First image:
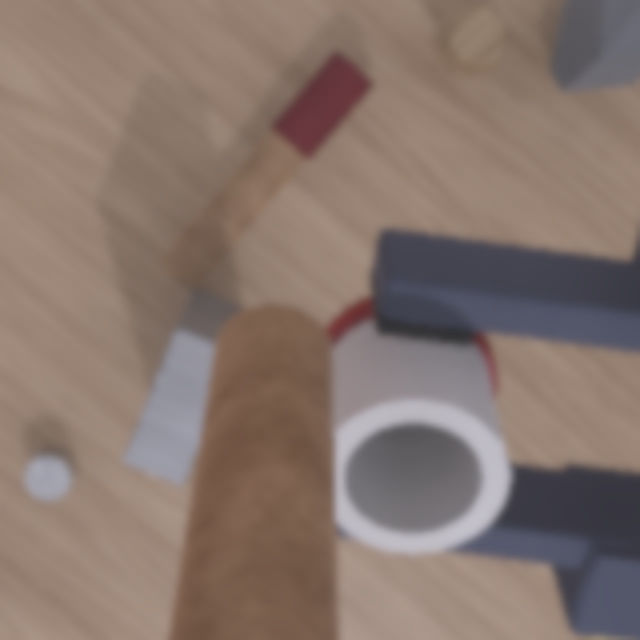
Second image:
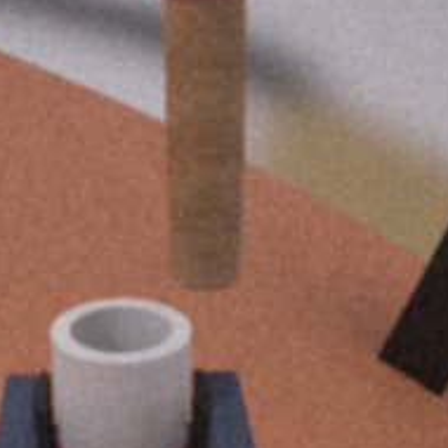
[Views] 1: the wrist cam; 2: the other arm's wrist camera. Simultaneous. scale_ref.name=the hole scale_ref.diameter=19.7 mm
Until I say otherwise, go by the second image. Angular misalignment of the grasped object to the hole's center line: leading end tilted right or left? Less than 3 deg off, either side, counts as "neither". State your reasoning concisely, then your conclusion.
Leading end at (204, 278)
50 mm back along its center line: (205, 49)
If it were straight, that would be at (210, 48)
The difference has a component of 5.8 px left
At about 5.17 px/mm, that's 5.8 / 5.17 = 1.1 mm
Its tail end leans asin(1.1 / 50) = 1° that way, so its leading end points right
Answer: neither
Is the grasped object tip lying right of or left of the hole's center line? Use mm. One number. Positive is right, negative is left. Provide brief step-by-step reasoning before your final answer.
Leading end at (204, 278), hole at (121, 328)
Gap along the axis ≈ 0.4 mm
Pushed straight in, it lands at (204, 280)
Its miss has a component of 82.4 px right
Scale that way ≈ 4.9 px/mm
Offset = 82.4 / 4.9 = 16.8 mm
Answer: +16.8
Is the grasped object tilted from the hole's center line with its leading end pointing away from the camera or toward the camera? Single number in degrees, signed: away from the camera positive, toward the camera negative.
+2
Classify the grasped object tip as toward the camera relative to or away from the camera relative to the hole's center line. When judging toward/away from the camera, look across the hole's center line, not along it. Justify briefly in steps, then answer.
The second image: leading end at (204, 278), hole at (121, 328)
The first image: leading end at (273, 348), hole at (412, 479)
Let g be the gap along the axis, d the offset away from the second image's camera, and s the offset to the right in the second image
s ≈ 16.8 mm
In the second image it looks 10.6 mm out along the axis: 0.89 g + 0.46 d - 0.03 s = 10.6
In the first image it looks -16.9 mm across the axis (right is positive): -0.95 d + 0.32 s = -16.9
Solving: g = 0.4 mm, d = 23.4 mm
Answer: away
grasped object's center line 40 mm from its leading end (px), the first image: (259, 558)
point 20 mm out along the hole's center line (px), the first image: (421, 578)
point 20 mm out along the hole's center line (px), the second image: (119, 230)
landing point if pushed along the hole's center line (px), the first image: (273, 347)
